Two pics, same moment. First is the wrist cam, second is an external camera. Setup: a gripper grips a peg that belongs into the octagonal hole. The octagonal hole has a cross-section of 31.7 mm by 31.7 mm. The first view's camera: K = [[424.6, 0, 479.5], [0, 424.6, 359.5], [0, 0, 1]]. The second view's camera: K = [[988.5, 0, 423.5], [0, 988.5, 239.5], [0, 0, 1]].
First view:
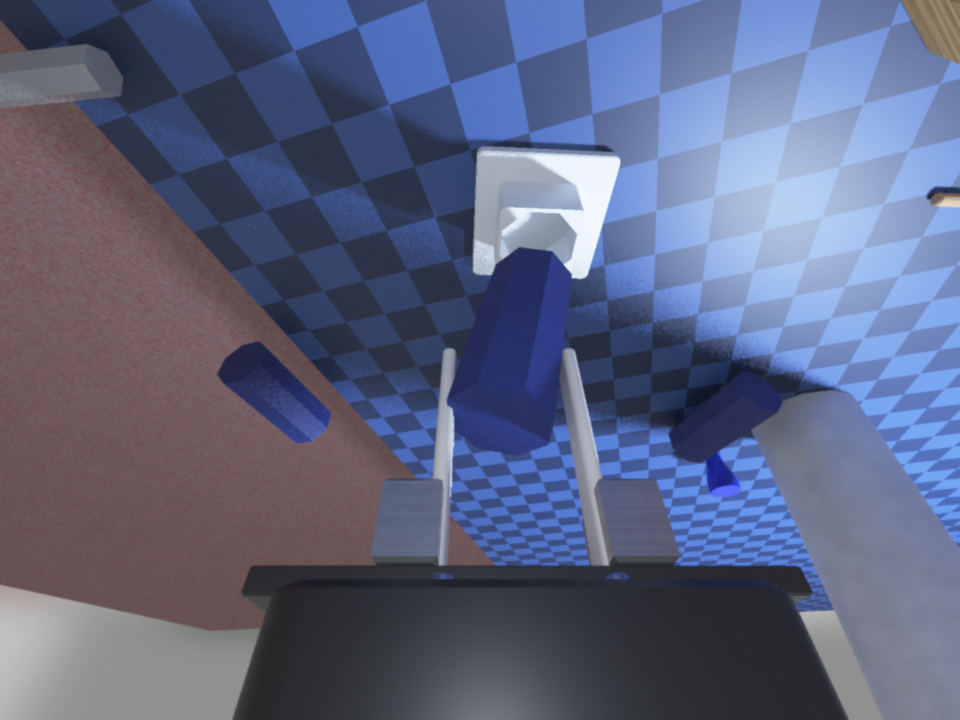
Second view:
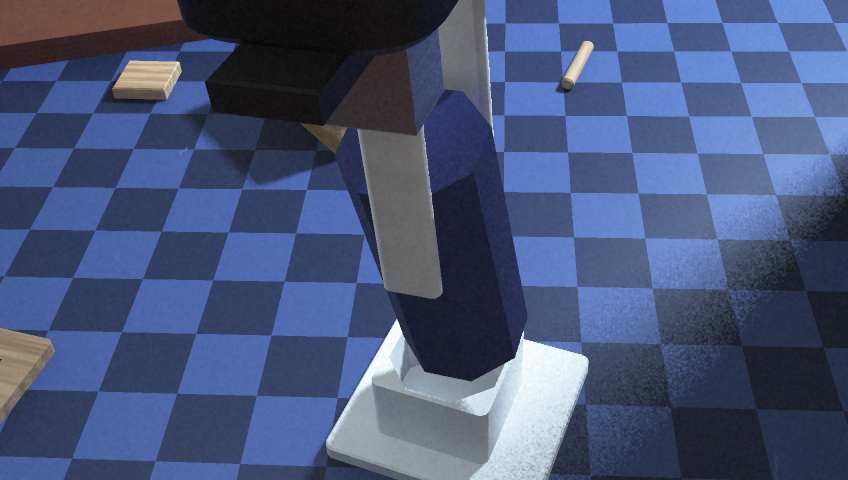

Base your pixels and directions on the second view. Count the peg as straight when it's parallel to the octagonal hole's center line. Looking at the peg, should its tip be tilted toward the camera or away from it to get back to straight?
toward
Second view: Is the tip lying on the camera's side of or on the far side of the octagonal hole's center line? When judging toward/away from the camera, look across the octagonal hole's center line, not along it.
camera's side
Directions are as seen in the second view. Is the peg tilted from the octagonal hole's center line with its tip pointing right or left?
right
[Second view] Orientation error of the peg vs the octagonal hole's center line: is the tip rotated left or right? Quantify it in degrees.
right, 8.4°
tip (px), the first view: (531, 282)
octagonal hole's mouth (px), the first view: (537, 245)
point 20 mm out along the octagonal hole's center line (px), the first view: (541, 275)
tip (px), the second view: (465, 326)
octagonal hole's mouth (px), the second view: (449, 355)
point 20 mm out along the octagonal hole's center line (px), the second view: (447, 306)
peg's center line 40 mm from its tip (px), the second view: (439, 236)
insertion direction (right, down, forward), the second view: [0.04, 0.74, 0.67]
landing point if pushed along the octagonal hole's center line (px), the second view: (466, 368)
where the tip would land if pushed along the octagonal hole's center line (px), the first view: (528, 257)
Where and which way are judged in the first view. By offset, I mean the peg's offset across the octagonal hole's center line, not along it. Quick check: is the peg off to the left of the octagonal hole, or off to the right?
It's off to the left.
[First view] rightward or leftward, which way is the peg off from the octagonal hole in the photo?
leftward
